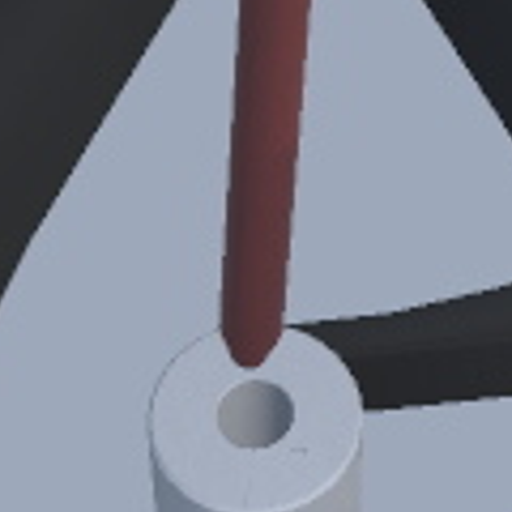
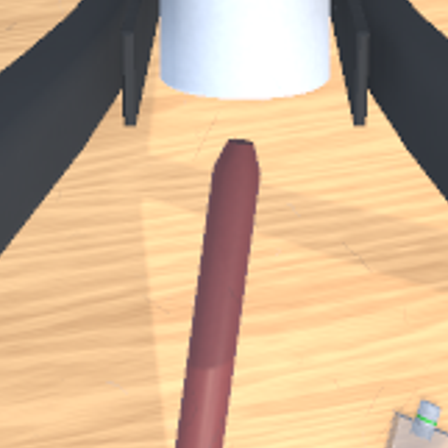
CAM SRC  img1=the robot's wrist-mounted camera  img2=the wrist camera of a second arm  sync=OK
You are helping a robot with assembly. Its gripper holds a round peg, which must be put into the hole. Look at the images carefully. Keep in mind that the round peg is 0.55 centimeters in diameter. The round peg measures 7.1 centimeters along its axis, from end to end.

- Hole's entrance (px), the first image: (254, 412)
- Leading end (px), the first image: (248, 355)
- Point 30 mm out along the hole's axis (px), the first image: (245, 183)
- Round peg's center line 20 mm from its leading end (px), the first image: (262, 175)
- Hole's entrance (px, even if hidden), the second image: (244, 78)
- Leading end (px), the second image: (240, 141)
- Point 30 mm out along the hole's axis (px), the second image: (244, 329)
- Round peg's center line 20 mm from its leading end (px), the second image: (217, 311)
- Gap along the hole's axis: 8 mm
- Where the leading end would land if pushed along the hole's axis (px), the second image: (240, 77)
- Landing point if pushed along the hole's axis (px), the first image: (251, 407)
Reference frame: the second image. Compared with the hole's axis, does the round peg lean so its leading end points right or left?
Right
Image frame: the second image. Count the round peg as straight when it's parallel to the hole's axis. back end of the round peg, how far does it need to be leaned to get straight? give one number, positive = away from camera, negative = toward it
+4°
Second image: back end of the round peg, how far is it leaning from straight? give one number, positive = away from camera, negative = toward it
-4°
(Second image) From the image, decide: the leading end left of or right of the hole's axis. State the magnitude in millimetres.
0 mm
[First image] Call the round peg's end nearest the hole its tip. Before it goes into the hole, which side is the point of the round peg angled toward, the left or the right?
It's angled toward the left.
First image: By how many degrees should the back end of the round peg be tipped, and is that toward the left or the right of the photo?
5°, toward the left.
